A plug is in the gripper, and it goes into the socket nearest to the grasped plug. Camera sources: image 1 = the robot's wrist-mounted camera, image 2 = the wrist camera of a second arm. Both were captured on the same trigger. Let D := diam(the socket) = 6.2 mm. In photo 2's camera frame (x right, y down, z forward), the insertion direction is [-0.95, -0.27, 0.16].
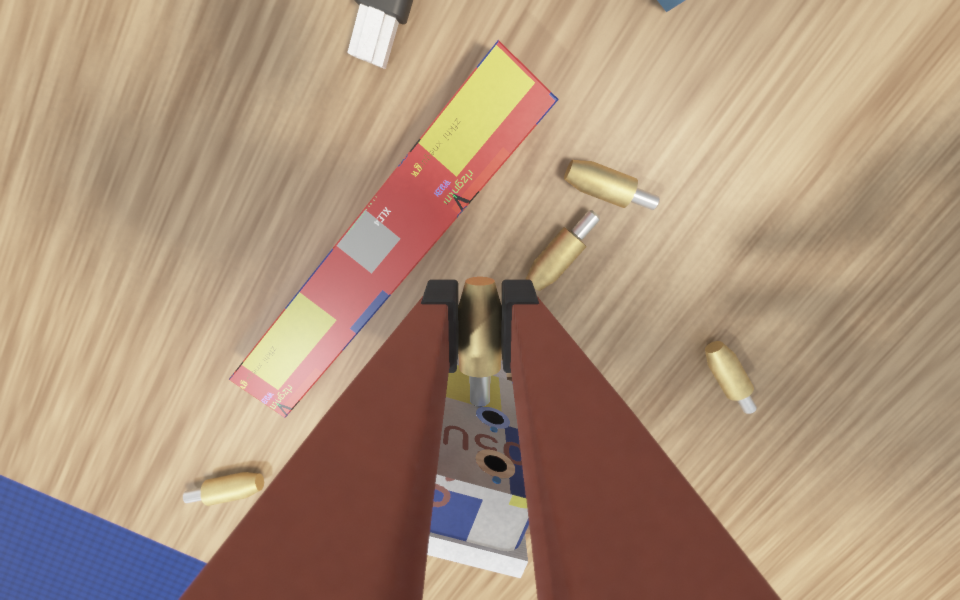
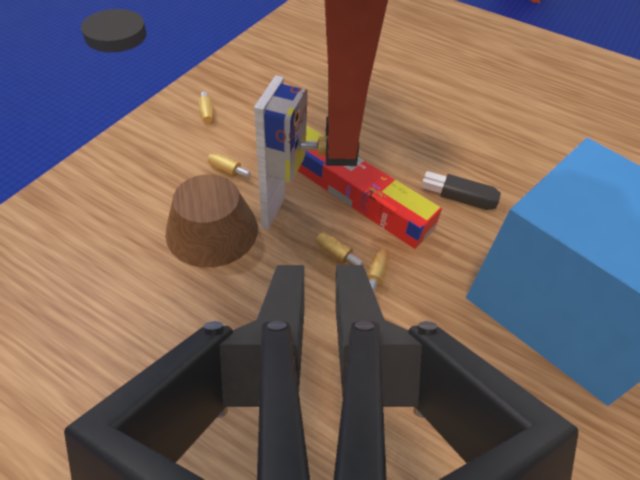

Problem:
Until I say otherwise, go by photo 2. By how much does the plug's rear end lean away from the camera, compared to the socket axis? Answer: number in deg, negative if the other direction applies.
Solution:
13

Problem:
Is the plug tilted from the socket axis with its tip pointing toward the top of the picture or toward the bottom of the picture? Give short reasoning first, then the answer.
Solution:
Tip at (299, 145)
10 mm back along its center line: (316, 145)
If it were straight, that would be at (315, 149)
The difference has a component of 3.9 px toward the top of the picture
At about 1.7 px/mm, that's 3.9 / 1.7 = 2.3 mm
Its rear end leans asin(2.3 / 10) = 13° that way, so its tip points toward the bottom of the picture
Answer: down

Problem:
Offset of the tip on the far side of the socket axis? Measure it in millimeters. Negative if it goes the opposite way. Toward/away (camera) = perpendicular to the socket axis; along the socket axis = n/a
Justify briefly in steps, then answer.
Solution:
Photo 2: tip at (299, 145), socket at (296, 143)
Photo 1: tip at (479, 403), socket at (493, 417)
Let g be the gap along the axis, d the offset away from photo 2's camera, and s the offset downward in photo 2
s ≈ 0.4 mm
In photo 2 it looks 2.1 mm out along the axis: 0.97 g + 0.25 d = 2.1
In photo 1 it looks -4.7 mm across the axis (right is positive): -0.87 d + 0.5 s = -4.7
Solving: g = 0.7 mm, d = 5.6 mm
Answer: 5.6

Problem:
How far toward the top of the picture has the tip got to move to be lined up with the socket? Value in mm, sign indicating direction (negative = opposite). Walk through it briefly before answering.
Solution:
Tip at (299, 145), socket at (296, 143)
Gap along the axis ≈ 0.8 mm
Pushed straight in, it lands at (298, 145)
Its miss has a component of 0.6 px toward the bottom of the picture
Scale that way ≈ 1.71 px/mm
Offset = 0.6 / 1.71 = 0.4 mm
Answer: 0.4

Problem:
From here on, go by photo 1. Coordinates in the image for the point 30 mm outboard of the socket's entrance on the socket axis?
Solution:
(531, 317)

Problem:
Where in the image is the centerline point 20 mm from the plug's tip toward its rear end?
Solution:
(479, 335)

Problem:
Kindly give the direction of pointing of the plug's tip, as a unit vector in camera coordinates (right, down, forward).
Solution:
[0.00, 0.94, 0.34]

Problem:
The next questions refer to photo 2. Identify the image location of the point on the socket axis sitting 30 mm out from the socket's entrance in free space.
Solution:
(345, 156)

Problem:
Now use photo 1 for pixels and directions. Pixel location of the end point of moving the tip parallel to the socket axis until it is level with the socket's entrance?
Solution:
(479, 405)
